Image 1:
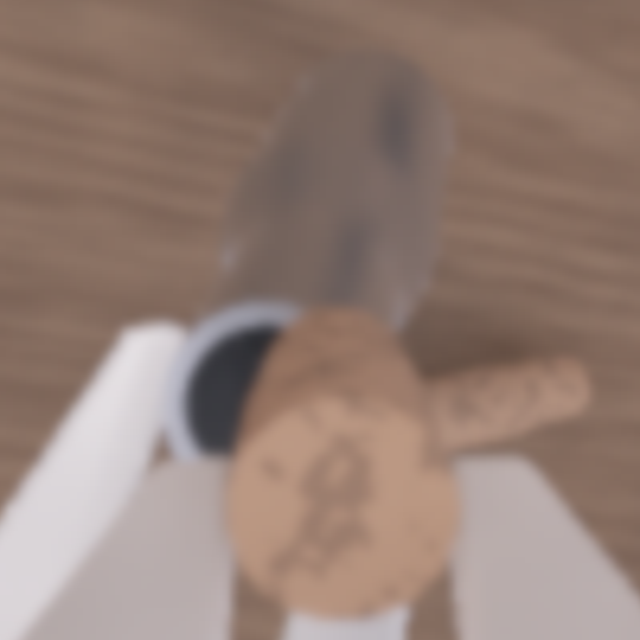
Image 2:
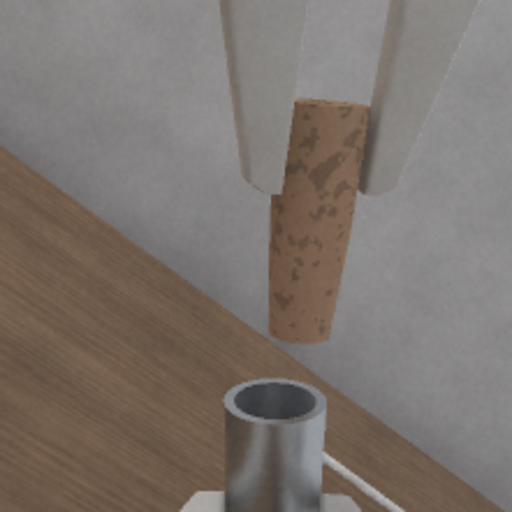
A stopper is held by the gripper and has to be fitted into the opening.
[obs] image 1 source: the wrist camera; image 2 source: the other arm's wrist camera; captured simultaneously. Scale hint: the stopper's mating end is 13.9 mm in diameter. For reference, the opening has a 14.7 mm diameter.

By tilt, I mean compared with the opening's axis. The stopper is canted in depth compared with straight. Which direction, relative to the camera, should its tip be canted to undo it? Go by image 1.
Toward the camera
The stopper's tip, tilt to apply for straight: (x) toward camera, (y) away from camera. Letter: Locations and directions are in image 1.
x
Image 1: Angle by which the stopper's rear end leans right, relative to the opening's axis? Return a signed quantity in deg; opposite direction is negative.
4
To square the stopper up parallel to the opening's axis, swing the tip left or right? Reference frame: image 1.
Right
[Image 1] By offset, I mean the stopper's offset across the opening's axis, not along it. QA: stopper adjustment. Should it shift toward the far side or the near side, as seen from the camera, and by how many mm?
Far side, 7.5 mm
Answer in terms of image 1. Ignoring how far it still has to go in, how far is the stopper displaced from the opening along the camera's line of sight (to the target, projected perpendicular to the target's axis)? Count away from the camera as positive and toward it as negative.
-7.5 mm
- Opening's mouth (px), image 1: (269, 408)
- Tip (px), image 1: (336, 373)
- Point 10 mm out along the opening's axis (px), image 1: (257, 443)
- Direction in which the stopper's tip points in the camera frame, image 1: [-0.01, -0.26, 0.97]
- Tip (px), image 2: (298, 334)
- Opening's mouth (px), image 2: (275, 400)
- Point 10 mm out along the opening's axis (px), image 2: (276, 347)
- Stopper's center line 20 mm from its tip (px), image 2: (311, 219)
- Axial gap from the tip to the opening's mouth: 9.5 mm
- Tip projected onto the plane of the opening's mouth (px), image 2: (296, 382)
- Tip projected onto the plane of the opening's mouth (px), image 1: (344, 342)
